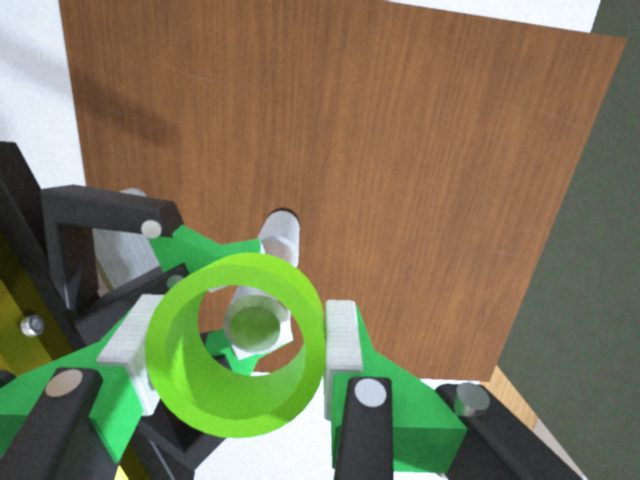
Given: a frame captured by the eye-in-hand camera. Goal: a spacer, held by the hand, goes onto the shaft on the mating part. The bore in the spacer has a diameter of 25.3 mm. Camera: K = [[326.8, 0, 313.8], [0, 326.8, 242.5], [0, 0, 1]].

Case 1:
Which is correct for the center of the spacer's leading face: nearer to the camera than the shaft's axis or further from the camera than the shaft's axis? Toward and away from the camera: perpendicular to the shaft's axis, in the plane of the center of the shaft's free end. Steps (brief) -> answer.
Leading end at [252, 322], shaft at [255, 329]
Gap along the axis ≈ 2.9 mm
Pushed straight on, it lands at [254, 316]
Its miss has a component of 12.4 px nearer to the camera
Scale that way ≈ 3.76 px/mm
Offset = 12.4 / 3.76 = 3.3 mm
=> Nearer

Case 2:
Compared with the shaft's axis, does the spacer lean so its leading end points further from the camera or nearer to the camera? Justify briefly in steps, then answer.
If it were straight, the spacer would be seen about 30° from end-on
It's seen about 22° from end-on
Its back end leans 30 - 22 = 8° nearer to the camera, so its leading end points further from the camera
=> Further

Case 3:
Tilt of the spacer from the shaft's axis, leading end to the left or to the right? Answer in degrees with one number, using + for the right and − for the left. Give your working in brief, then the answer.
Leading end at [252, 322]
10 mm back along its center line: [242, 340]
If it were straight, that would be at [245, 348]
The difference has a component of 4.5 px to the left
At about 5.07 px/mm, that's 4.5 / 5.07 = 0.9 mm
Its back end leans asin(0.9 / 10) = 5° that way, so its leading end points to the right
=> 5

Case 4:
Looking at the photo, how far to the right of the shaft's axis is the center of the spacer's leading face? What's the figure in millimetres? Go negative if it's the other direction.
-1.0

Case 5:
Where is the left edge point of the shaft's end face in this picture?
[230, 323]

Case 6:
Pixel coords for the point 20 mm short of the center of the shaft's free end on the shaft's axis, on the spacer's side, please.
[240, 387]

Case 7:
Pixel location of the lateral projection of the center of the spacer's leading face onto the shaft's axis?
[253, 336]
